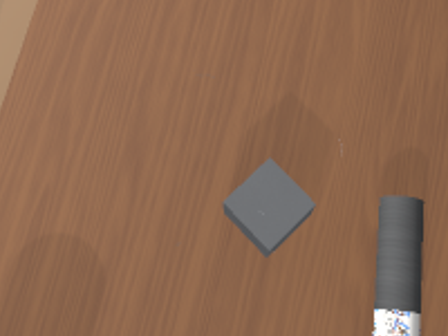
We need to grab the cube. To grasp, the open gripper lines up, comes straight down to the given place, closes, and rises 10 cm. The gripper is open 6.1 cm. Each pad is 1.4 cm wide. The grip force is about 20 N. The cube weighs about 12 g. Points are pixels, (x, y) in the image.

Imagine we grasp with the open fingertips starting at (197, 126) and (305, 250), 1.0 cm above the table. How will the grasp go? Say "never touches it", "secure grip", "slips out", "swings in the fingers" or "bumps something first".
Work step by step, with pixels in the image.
Way in: clear.
The fingers overlap it by 1.4 cm from their tips.
Width at the pads: 2.3 cm
Once gripped, the pads press on it head-on.
Weight: about 12 g
Center of mass: (268, 208), 0.1 cm horizontally from the middle of where it's gripped
The pads can hold that.
Answer: secure grip
